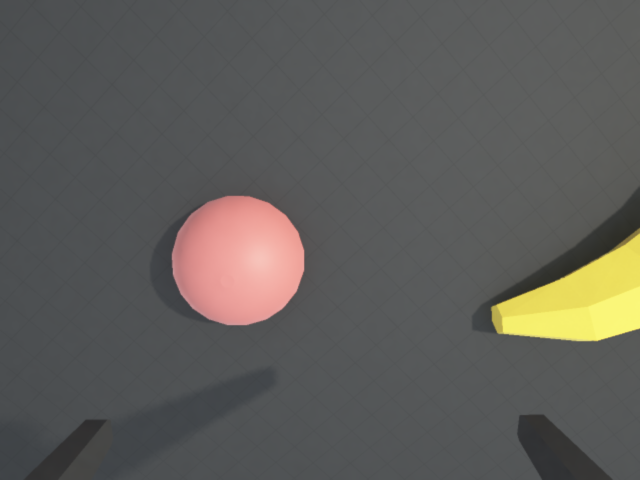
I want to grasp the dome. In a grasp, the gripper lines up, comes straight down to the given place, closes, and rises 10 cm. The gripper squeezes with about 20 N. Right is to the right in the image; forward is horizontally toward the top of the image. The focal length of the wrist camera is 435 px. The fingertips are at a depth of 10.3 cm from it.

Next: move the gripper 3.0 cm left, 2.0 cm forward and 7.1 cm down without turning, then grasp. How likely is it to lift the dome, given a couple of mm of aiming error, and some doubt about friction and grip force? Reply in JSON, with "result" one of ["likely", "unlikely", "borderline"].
{"result": "likely"}

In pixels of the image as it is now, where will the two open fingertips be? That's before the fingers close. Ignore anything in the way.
(110, 259) and (362, 257)

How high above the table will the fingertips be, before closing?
0.5 cm

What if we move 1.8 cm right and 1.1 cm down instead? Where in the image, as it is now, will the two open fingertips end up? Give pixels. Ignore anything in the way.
(198, 401) and (566, 397)

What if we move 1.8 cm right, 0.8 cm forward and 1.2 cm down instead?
(198, 372) and (568, 368)

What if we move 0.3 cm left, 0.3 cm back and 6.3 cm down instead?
(179, 325) and (433, 323)

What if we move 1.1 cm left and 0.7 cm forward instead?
(61, 403) and (475, 398)
